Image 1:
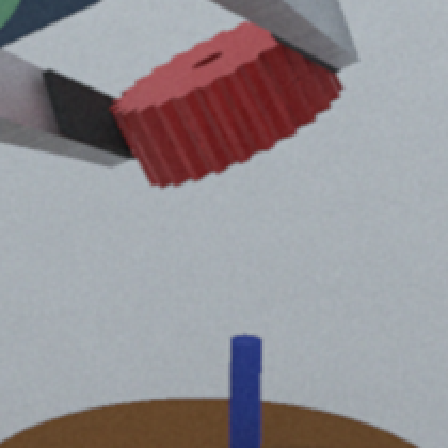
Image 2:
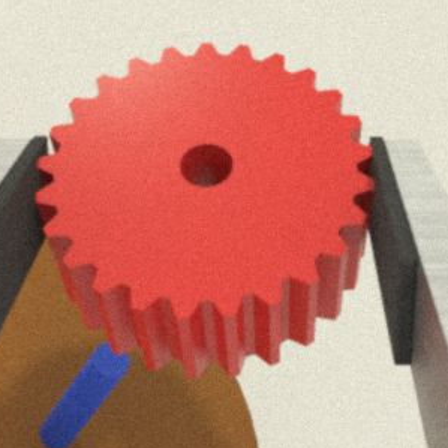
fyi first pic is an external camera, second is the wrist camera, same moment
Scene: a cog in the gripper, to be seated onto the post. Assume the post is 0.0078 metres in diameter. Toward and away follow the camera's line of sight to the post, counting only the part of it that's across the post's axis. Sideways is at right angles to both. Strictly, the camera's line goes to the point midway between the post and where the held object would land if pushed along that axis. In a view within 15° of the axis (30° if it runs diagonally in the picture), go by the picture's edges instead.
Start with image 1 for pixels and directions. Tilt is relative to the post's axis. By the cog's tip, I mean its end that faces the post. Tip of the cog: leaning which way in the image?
Right
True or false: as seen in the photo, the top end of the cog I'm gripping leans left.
True
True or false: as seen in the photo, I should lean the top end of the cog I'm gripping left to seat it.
False
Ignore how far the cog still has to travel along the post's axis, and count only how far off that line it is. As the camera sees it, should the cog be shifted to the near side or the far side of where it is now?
the far side
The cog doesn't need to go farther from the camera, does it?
Yes, it does.
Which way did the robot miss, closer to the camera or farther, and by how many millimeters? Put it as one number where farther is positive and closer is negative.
-3 mm
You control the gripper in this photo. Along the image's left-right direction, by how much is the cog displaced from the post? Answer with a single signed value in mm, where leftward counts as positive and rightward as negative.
+1 mm
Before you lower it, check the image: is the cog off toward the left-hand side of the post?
Yes
